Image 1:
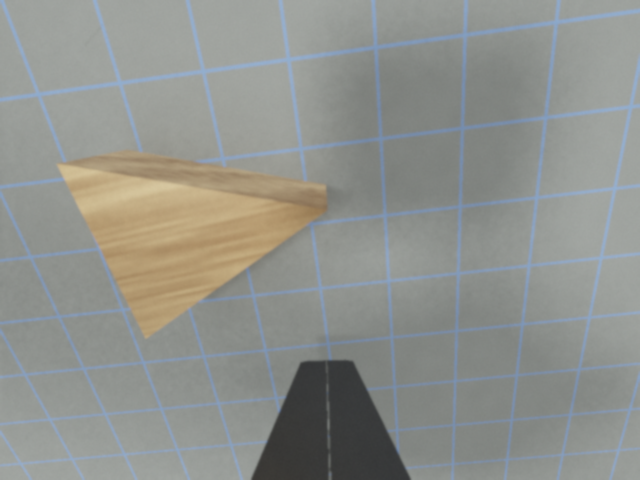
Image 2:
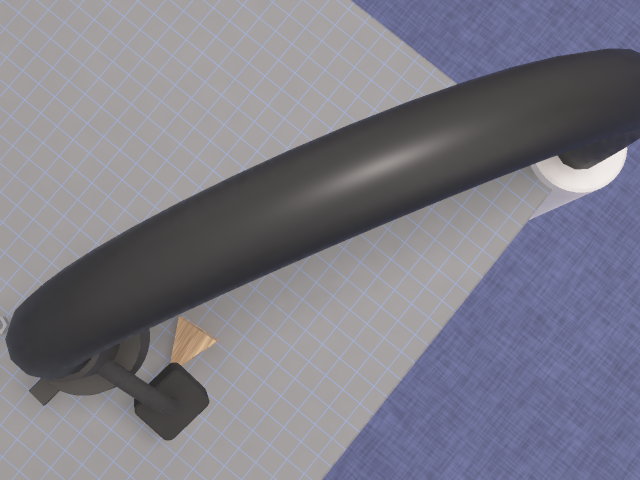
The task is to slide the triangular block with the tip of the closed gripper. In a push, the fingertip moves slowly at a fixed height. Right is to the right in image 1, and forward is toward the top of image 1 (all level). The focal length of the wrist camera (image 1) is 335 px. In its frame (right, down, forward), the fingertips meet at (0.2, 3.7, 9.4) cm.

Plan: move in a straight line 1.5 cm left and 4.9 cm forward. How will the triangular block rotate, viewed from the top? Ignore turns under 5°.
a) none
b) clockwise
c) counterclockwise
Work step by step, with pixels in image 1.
The push goes from (327, 371) to (261, 203).
In image 1, it goes mostly up.
The center of mass is at (197, 225).
The push's line passes right of the center of mass.
Pushing up, right of the center of mass, turns it counterclockwise.
Answer: c
